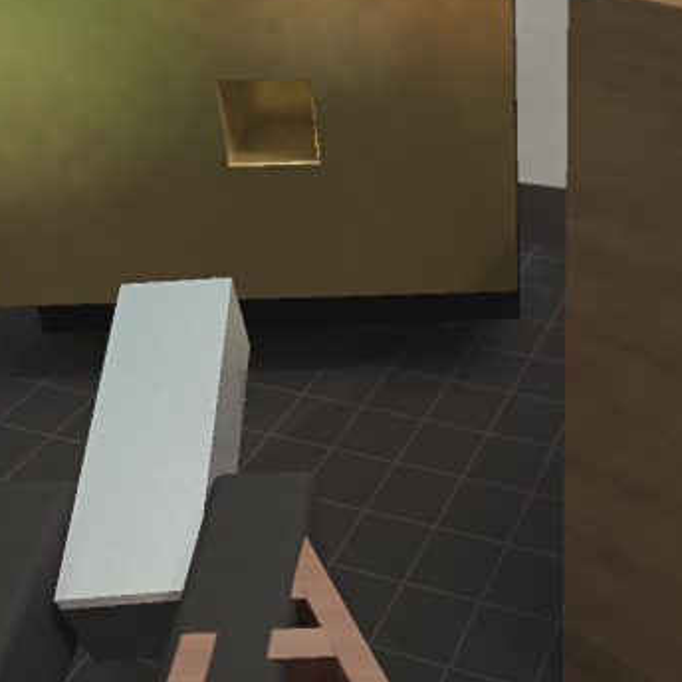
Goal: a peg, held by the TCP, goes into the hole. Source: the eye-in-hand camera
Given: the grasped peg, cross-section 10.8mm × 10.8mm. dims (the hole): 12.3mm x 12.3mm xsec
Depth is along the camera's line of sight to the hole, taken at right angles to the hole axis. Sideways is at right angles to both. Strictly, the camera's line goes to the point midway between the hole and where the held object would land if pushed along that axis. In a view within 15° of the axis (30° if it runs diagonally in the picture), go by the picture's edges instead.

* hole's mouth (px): (268, 122)
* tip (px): (188, 312)
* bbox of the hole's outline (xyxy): [217, 79, 318, 164]
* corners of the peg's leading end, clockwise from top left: (128, 284), (227, 278), (244, 339), (150, 345)
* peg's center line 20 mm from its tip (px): (162, 481)
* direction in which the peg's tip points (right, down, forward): [-0.09, -0.71, 0.70]
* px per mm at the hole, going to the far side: 6.6
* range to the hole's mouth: 16.0 cm
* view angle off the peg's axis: 50.2 degrees
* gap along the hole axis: 45.2 mm
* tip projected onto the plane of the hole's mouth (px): (261, 132)
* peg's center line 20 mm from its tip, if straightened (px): (137, 438)
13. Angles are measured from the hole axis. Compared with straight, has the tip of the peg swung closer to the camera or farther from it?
closer
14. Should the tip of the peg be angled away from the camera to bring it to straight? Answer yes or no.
yes
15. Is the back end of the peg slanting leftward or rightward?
It slants rightward.
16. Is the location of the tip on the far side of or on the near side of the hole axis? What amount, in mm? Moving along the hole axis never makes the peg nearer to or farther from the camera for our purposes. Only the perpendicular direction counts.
1.8 mm to the far side
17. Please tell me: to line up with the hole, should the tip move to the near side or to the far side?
near side
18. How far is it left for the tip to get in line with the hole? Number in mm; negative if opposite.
-0.5
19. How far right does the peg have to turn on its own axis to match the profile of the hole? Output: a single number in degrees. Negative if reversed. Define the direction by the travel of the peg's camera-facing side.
0.0
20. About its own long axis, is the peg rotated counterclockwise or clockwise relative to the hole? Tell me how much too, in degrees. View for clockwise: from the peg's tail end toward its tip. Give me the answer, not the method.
0.0 degrees
